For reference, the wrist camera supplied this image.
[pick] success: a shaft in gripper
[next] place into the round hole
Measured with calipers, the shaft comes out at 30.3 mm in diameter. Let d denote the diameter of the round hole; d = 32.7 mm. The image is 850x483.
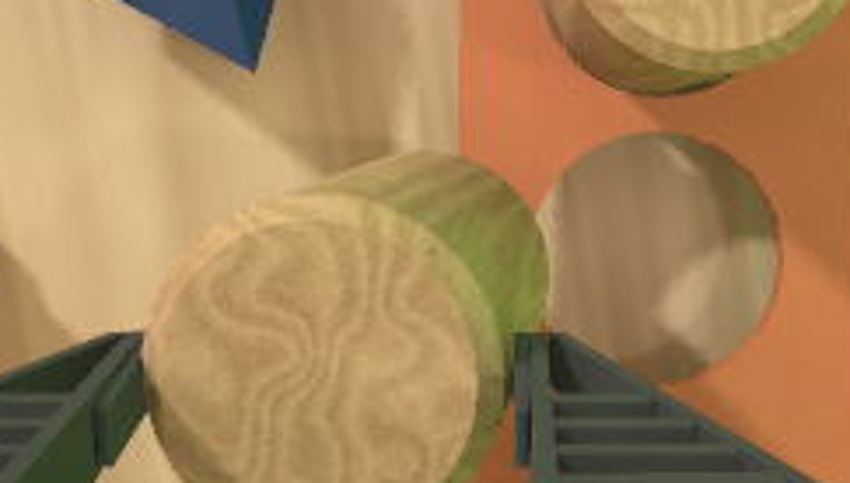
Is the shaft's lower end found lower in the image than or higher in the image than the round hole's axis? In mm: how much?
Lower, 1 mm
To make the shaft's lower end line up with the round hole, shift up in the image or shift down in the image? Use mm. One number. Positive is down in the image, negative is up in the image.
-1
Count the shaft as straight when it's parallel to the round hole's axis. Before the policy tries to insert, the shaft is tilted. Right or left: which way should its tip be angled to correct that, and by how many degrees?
Left, 6 degrees
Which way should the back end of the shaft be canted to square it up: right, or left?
It should be canted right.
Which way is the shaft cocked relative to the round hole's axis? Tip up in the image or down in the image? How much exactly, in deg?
Up, 3 degrees
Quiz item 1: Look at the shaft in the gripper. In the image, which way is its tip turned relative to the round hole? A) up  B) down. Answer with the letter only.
A
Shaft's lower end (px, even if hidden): (429, 271)
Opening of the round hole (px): (656, 259)
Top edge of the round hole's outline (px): (656, 131)
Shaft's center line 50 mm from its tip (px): (347, 350)
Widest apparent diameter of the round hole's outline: 256 px
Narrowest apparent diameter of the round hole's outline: 252 px
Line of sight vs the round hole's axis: 8 degrees
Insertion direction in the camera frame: [-0.04, -0.08, 1.00]
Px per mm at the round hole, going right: 7.8
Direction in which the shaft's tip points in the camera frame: [0.05, -0.13, 0.99]
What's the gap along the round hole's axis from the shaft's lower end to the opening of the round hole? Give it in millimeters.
Unclear from nearly end-on: probably 0 to 17 mm. A look from the side would settle it.
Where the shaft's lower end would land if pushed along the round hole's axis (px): (430, 268)
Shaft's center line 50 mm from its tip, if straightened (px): (401, 324)
